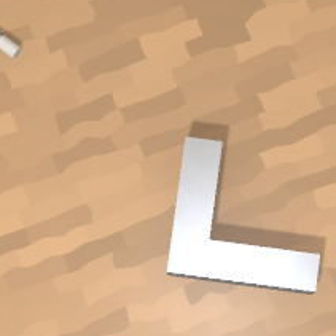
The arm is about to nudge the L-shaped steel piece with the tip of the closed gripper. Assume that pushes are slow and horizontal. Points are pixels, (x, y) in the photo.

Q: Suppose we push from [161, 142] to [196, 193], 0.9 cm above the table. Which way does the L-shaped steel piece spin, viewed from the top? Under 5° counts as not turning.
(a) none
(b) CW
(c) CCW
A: b
